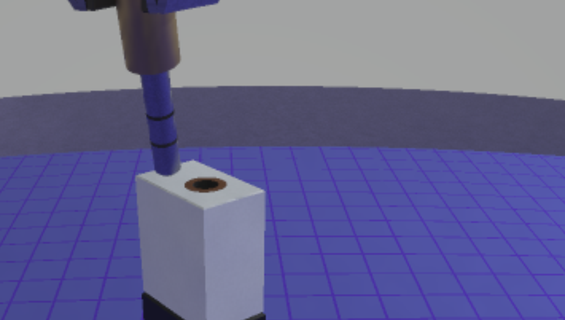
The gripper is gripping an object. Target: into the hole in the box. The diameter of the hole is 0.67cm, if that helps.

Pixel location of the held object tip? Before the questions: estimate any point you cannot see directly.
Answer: (168, 170)

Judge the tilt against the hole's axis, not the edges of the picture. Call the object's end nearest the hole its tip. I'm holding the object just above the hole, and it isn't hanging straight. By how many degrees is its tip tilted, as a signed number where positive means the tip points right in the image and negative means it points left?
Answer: 4°

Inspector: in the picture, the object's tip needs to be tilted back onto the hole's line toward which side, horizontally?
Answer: Left

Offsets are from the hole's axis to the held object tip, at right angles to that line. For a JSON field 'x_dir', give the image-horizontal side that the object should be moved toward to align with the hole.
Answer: right

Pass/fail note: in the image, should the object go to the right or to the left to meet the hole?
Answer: To the right

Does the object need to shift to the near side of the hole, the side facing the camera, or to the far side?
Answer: far

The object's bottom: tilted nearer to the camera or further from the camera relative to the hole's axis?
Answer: Further

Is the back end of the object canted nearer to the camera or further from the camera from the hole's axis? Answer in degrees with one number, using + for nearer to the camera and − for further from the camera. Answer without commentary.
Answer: 17

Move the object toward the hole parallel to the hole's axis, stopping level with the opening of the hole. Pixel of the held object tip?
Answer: (169, 197)

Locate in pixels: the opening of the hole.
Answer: (205, 184)
